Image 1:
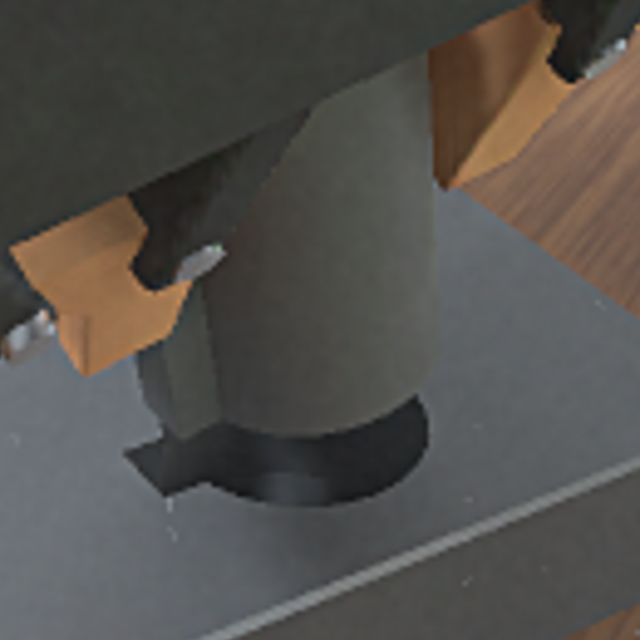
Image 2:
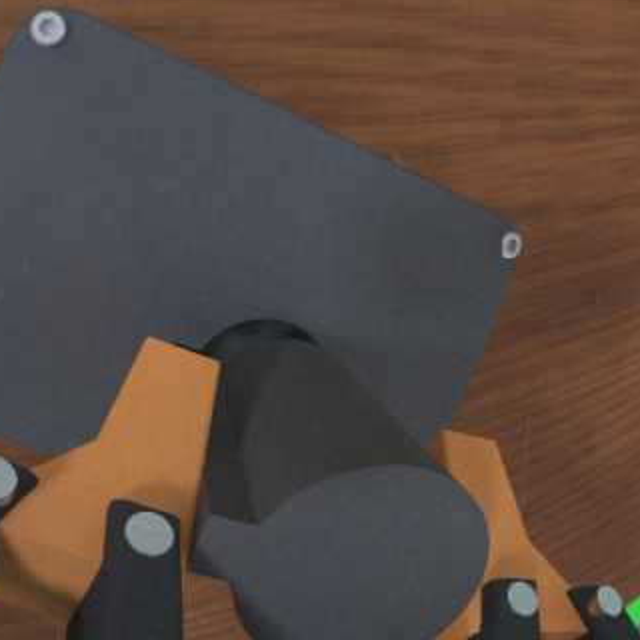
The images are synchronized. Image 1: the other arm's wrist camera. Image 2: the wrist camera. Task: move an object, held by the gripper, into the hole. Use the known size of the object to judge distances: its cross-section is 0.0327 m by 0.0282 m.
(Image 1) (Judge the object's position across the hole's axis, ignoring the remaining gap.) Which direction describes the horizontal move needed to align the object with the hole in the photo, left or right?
Left
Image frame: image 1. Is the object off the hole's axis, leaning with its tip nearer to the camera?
No
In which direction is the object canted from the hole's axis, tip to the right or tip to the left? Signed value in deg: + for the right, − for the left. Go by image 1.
+8.4
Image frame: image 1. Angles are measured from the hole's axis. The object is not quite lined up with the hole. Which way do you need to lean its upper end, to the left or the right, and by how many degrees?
To the right, 8.4°
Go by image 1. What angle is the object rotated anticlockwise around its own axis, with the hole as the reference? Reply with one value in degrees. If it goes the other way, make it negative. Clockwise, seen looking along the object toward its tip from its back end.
+1.0
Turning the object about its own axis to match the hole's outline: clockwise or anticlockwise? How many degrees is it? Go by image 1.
Clockwise, 1.0°
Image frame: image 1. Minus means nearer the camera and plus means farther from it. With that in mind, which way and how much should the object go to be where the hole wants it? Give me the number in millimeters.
-0.6 mm
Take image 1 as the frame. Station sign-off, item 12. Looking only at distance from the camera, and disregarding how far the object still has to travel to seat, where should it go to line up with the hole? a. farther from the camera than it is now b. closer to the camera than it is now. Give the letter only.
b
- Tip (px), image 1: [309, 343]
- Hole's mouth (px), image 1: [295, 420]
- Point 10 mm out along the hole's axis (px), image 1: [301, 345]
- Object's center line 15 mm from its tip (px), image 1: [296, 232]
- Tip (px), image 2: [282, 413]
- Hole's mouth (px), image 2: [259, 392]
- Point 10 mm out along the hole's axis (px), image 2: [277, 412]
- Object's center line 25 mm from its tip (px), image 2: [313, 475]
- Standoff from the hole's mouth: 10.0 mm
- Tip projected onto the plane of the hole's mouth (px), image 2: [264, 393]
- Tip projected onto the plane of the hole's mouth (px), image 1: [303, 417]
